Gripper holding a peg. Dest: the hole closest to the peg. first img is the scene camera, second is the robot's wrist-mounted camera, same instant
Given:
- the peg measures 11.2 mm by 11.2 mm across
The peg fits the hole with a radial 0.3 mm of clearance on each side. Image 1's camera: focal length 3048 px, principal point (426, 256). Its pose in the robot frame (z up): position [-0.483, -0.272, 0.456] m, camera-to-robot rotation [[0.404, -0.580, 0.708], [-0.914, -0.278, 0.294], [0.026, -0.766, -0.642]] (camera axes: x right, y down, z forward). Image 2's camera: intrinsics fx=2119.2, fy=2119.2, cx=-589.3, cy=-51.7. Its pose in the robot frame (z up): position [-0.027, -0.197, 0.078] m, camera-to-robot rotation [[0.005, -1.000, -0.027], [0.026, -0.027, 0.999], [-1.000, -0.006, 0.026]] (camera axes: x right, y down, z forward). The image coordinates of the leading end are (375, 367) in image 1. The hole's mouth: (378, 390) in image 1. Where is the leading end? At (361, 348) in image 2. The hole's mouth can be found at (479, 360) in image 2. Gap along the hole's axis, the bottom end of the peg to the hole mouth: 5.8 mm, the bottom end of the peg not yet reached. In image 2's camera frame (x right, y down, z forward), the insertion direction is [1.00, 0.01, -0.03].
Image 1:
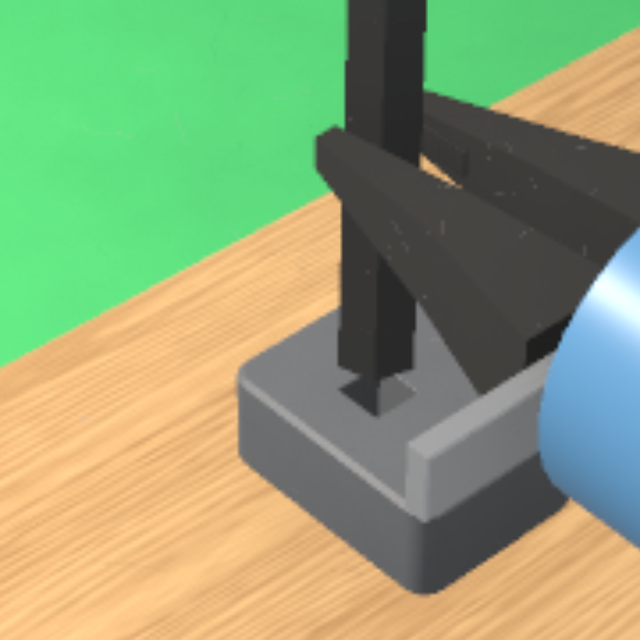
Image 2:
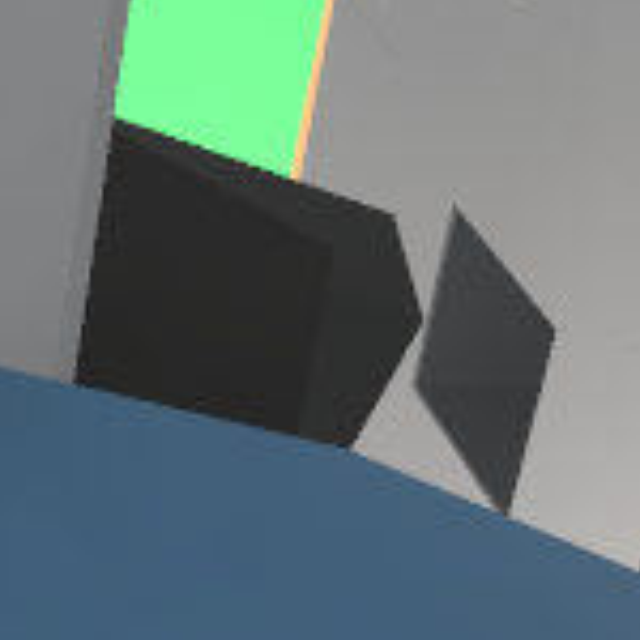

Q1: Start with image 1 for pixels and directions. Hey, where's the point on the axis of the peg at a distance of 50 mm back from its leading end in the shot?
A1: (382, 139)
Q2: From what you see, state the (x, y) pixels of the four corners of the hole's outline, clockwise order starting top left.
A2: (338, 389), (380, 364), (418, 392), (377, 418)
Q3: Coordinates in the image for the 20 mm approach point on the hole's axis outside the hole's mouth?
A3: (380, 319)
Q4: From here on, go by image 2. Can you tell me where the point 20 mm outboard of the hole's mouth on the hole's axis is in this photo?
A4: (104, 355)
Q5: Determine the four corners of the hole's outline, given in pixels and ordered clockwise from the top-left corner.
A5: (454, 207), (554, 330), (505, 520), (413, 385)
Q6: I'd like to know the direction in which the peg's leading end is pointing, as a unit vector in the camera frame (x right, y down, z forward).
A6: [0.93, 0.33, -0.15]
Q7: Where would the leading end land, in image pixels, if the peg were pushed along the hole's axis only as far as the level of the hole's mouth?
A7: (471, 349)
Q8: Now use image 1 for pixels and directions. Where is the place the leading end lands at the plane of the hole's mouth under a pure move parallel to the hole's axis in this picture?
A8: (375, 388)
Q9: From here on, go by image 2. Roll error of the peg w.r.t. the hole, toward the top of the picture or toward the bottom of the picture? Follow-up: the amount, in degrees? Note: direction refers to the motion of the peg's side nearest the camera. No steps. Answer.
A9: 0°
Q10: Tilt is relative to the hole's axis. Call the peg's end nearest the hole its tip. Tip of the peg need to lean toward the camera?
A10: No
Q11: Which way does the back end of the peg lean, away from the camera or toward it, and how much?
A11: Away from the camera, 4 degrees.
